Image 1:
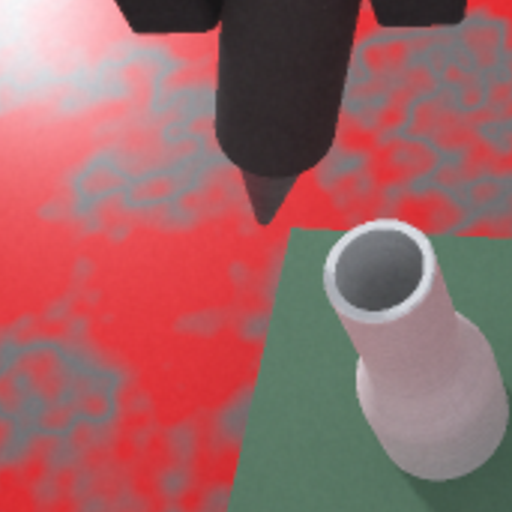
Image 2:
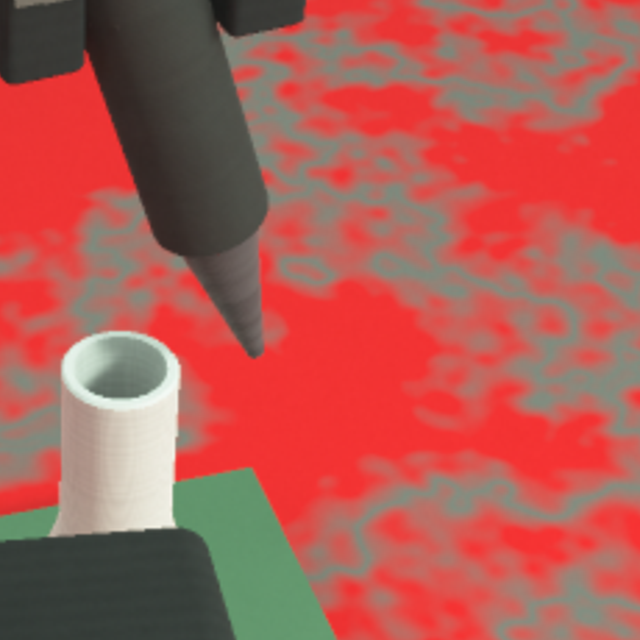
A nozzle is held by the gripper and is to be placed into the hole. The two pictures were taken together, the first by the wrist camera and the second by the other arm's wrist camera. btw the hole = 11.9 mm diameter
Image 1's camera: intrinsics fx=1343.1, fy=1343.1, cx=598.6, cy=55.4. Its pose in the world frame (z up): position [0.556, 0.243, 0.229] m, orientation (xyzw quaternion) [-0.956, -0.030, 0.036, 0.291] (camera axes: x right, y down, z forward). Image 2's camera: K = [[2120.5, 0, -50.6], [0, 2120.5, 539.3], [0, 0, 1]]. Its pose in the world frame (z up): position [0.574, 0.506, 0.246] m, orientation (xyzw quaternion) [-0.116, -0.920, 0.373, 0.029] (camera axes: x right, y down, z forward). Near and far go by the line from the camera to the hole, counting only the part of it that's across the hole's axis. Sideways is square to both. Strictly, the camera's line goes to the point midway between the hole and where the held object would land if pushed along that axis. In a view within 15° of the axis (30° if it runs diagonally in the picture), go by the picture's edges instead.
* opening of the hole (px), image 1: (379, 269)
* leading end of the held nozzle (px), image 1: (264, 218)
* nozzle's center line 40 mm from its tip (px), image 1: (284, 55)
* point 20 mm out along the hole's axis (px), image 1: (347, 197)
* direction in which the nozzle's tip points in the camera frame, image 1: [-0.26, 0.54, 0.80]
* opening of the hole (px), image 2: (120, 367)
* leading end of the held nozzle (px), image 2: (255, 351)
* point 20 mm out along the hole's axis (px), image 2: (124, 241)
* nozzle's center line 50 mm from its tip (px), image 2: (154, 45)
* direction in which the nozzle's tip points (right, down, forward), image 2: [0.32, 0.59, 0.74]
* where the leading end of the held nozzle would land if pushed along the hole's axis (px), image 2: (253, 370)
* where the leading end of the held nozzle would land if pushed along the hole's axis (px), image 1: (270, 228)

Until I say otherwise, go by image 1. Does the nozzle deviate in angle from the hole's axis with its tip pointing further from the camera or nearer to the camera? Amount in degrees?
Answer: further, 9°

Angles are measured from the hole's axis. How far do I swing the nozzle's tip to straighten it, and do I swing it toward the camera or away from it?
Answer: 9°, toward the camera

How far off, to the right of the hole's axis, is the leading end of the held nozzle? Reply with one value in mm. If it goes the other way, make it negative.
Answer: -10.3

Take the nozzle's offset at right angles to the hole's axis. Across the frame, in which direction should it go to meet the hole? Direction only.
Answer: right

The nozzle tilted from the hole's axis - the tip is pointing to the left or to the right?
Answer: left

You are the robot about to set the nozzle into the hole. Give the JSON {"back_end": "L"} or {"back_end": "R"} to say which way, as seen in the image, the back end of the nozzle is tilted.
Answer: {"back_end": "R"}

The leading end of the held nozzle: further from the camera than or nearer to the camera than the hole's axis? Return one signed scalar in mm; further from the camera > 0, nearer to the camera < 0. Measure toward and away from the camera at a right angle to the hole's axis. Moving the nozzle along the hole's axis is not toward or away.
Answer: +13.1

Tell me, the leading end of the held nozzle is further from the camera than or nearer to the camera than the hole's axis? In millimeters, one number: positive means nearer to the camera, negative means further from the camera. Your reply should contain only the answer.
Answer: -13.1

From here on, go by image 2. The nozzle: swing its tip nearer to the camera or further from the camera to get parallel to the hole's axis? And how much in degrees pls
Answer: nearer, 8°

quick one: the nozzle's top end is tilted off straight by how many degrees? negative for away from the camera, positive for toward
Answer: +8°

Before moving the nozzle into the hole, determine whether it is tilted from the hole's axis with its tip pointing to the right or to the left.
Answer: right
